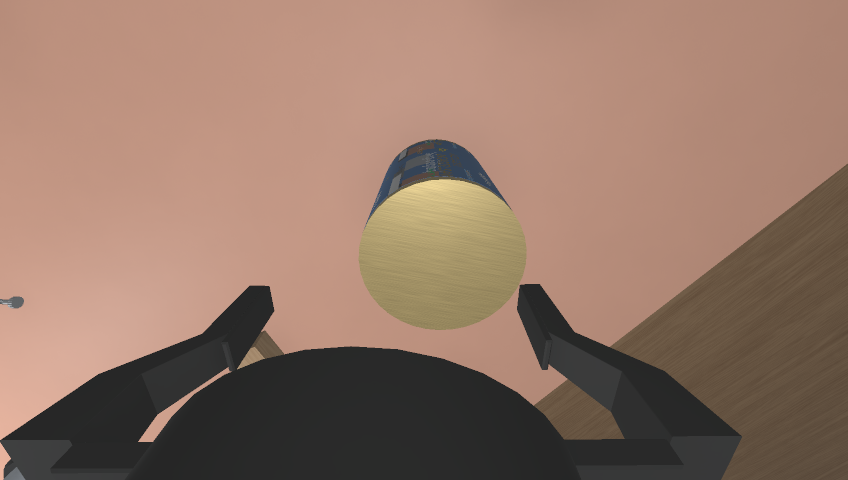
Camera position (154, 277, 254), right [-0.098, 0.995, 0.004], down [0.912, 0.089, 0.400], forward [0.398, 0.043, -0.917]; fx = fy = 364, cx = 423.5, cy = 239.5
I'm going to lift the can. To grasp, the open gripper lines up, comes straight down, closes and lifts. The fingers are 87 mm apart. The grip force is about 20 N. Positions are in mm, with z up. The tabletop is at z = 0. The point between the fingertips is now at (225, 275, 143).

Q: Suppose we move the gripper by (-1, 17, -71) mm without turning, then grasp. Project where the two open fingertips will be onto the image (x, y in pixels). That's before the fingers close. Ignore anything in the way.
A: (353, 226) and (517, 225)

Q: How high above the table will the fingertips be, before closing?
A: 73 mm

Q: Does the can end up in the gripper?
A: Yes
